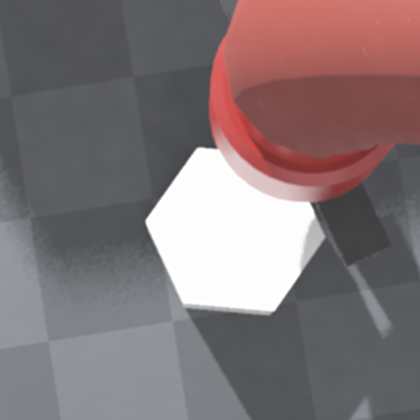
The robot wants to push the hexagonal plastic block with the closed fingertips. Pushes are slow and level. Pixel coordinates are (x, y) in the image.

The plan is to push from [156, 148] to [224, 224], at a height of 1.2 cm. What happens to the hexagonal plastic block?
It slides along with almost no turn.
